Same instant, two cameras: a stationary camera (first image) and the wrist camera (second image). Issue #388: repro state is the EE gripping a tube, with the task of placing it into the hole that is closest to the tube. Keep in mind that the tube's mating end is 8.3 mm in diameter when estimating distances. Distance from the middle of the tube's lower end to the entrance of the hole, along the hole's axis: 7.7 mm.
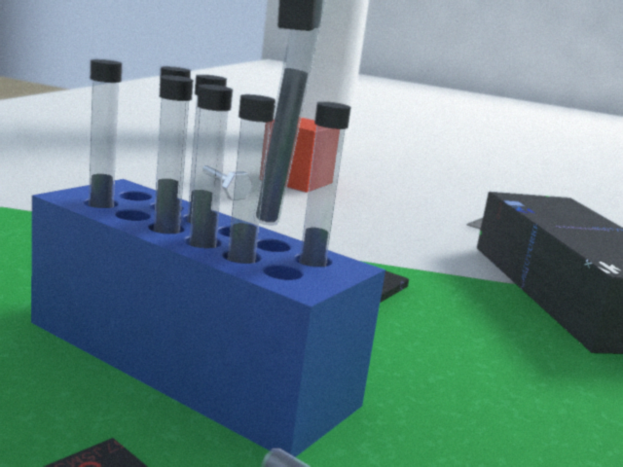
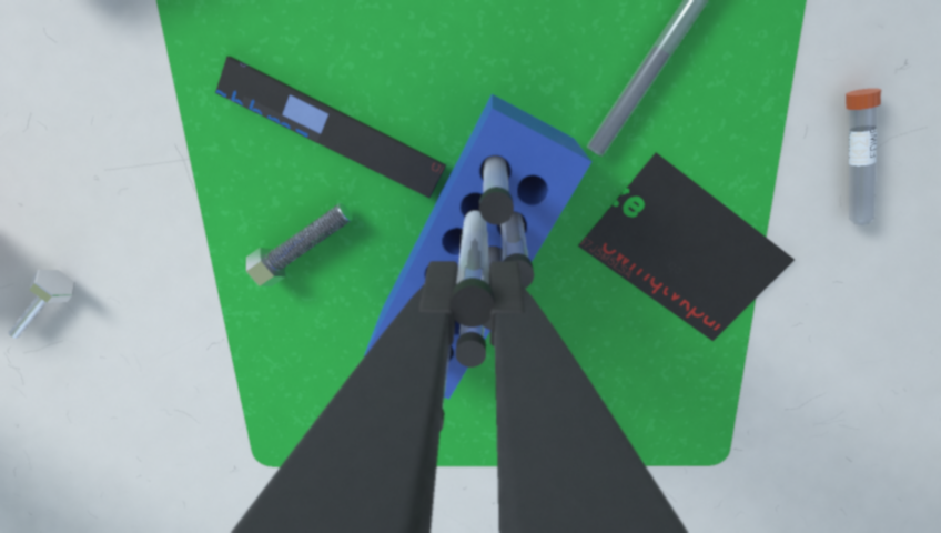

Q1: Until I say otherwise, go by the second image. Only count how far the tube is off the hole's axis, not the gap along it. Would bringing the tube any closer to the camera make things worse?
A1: No
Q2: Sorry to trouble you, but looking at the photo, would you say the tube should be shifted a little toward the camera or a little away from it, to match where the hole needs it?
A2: toward
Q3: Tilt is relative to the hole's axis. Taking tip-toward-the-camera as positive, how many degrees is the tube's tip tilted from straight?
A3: -5.0 degrees
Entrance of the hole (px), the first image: [272, 245]
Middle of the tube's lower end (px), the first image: [265, 220]
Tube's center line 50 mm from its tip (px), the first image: [298, 62]
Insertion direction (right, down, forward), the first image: [-0.13, 0.94, 0.32]
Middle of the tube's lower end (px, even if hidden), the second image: [475, 221]
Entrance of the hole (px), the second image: [475, 207]
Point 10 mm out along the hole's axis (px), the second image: [475, 215]
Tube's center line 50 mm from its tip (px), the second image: [474, 261]
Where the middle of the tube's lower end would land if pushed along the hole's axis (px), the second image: [476, 215]
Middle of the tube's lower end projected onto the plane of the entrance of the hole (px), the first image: [263, 243]
